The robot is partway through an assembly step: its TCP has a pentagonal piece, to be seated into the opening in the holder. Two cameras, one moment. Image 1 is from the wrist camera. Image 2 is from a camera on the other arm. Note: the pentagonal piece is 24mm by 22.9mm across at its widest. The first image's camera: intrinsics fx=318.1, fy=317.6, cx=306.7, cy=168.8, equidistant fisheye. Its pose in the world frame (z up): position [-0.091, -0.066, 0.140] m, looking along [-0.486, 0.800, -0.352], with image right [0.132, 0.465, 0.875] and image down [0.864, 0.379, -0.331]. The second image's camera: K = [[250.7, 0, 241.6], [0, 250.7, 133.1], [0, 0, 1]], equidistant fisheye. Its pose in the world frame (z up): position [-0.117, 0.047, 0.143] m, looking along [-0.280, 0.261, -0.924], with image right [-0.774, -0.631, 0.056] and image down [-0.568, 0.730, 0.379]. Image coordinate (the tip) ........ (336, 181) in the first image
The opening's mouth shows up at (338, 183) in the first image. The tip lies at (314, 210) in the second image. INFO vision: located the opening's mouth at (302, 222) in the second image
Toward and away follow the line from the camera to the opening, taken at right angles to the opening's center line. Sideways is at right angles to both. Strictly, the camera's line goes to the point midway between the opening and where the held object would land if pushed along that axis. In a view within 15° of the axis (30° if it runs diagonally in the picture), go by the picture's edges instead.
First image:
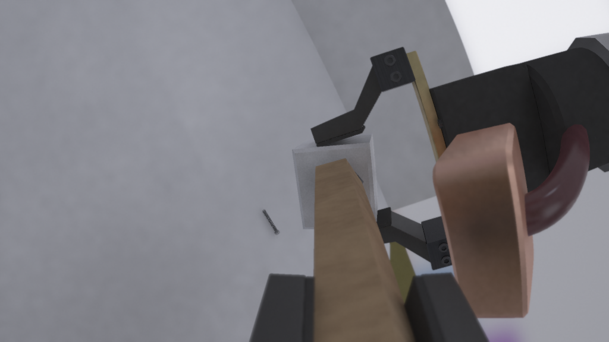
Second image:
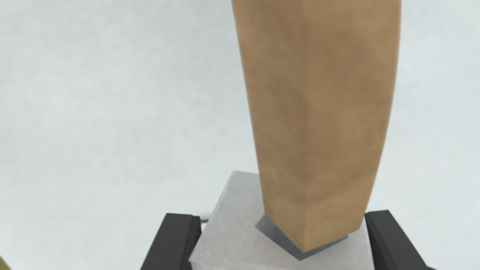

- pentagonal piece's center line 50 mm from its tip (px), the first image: (344, 234)
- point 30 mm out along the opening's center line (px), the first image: (327, 202)
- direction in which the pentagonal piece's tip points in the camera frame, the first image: [0.03, -0.32, 0.95]
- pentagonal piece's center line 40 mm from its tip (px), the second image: (319, 50)
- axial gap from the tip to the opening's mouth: 4.8 mm
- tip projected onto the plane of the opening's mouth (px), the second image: (310, 223)
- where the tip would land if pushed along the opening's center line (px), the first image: (337, 179)
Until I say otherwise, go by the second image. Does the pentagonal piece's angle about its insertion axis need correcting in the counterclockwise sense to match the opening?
Yes.
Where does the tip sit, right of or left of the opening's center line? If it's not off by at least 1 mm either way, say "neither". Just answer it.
right
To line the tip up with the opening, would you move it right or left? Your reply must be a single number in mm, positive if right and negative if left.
-2.2
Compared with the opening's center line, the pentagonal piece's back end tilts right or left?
left
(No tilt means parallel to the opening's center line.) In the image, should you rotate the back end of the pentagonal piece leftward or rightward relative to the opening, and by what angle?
Rightward, 5°
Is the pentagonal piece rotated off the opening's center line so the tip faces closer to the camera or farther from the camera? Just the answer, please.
farther
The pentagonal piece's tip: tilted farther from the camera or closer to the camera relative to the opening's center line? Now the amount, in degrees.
farther, 12°
